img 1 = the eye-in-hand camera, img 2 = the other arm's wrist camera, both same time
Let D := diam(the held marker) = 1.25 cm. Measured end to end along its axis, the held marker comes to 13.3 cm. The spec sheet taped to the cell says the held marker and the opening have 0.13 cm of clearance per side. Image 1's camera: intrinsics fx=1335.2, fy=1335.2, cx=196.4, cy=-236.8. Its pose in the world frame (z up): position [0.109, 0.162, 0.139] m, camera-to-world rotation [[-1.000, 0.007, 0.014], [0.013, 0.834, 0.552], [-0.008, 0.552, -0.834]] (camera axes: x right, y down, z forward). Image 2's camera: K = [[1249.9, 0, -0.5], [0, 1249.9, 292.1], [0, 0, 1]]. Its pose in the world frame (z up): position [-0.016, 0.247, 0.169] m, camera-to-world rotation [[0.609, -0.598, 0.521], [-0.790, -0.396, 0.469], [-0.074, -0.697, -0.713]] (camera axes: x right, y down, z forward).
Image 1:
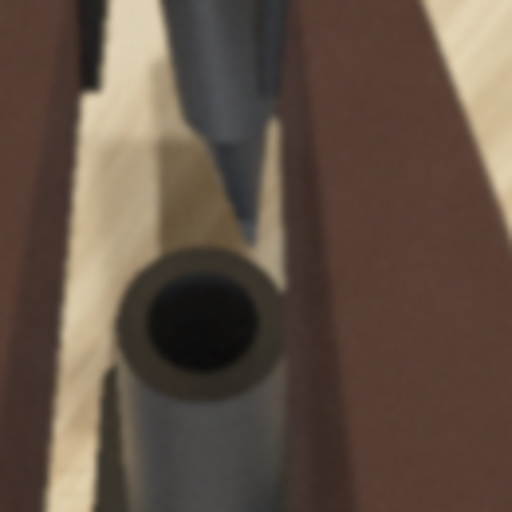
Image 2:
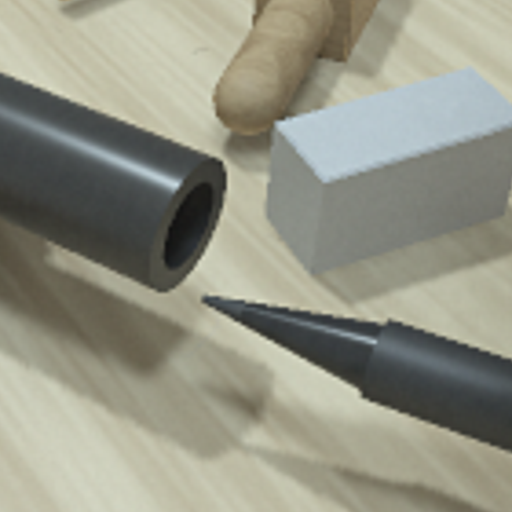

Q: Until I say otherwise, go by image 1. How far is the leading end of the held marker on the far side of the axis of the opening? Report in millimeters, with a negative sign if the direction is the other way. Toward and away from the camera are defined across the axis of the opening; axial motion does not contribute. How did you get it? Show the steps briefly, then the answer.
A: Image 1: leading end at (252, 243), opening at (202, 320)
Image 2: leading end at (203, 298), opening at (189, 226)
Let g be the gap along the axis, d the offset away from image 1's camera, and s the offset to the right in image 1
s ≈ 6.6 mm
In image 1 it looks 9.4 mm out along the axis: 0.56 g + 0.83 d - 0.03 s = 9.4
In image 2 it looks 6.6 mm out along the axis: 0.93 g + 0.26 d - 0.25 s = 6.6
Solving: g = 6.9 mm, d = 6.9 mm
So: +6.9
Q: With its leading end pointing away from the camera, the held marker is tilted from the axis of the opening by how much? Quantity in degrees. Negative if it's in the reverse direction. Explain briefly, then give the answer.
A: Leading end at (252, 243)
30 mm back along its center line: (227, 88)
If it were straight, that would be at (254, 84)
The difference has a component of 3.2 px towards the camera
At about 6.27 px/mm, that's 3.2 / 6.27 = 0.5 mm
Its back end leans asin(0.5 / 30) = 1° that way, so its leading end points away from the camera
So: +1
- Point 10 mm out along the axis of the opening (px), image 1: (201, 273)
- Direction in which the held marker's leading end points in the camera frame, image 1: [0.12, 0.82, 0.56]
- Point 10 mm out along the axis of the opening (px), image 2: (244, 250)
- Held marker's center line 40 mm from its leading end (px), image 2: (458, 387)
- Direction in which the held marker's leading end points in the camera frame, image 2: [-0.85, -0.32, 0.42]
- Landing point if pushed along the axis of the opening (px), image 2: (165, 281)
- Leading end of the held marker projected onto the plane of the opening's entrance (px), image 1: (251, 275)
